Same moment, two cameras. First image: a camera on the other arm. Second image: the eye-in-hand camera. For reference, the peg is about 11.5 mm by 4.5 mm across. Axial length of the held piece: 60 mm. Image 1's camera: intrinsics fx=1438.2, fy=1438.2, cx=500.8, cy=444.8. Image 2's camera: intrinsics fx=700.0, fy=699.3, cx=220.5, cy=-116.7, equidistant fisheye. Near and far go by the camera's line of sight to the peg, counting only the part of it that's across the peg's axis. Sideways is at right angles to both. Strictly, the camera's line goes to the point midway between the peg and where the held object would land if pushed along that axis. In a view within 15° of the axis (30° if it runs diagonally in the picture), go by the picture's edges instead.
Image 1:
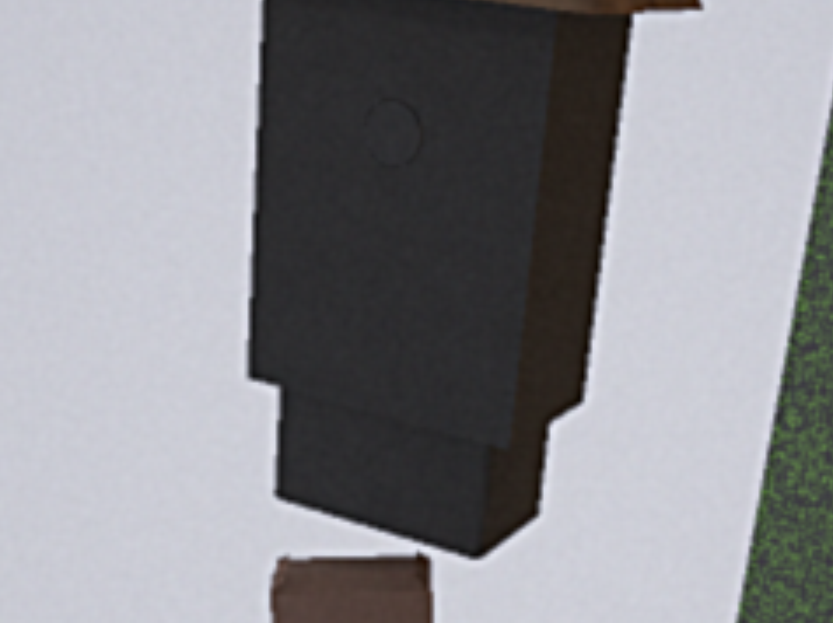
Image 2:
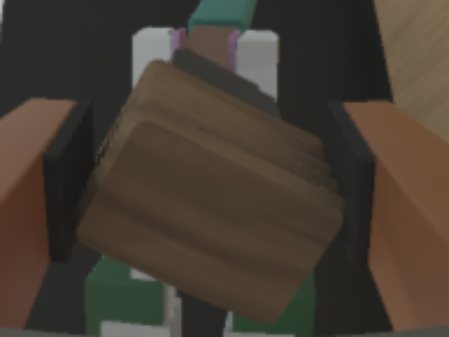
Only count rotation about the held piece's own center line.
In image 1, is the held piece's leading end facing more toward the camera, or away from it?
away
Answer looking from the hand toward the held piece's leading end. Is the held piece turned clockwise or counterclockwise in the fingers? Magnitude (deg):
clockwise, 28°
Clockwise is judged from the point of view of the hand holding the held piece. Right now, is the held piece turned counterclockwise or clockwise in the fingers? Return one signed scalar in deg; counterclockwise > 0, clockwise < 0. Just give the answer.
-28
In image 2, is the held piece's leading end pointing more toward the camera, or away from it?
away
